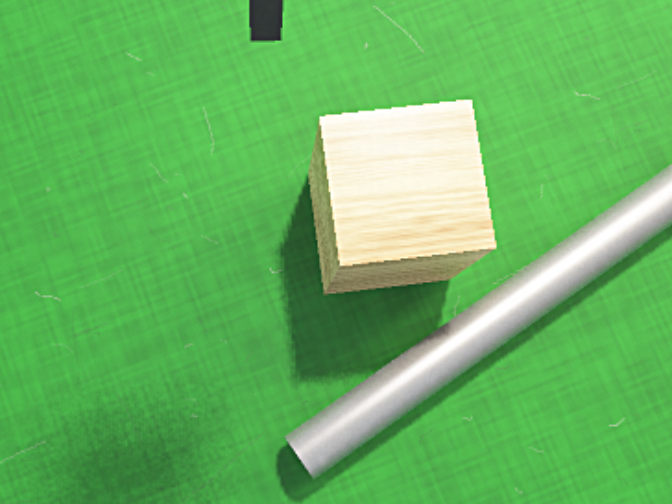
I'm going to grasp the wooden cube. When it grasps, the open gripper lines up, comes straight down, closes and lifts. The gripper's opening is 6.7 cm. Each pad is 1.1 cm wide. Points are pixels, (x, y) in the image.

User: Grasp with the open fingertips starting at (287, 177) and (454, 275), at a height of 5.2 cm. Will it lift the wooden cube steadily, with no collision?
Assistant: No.
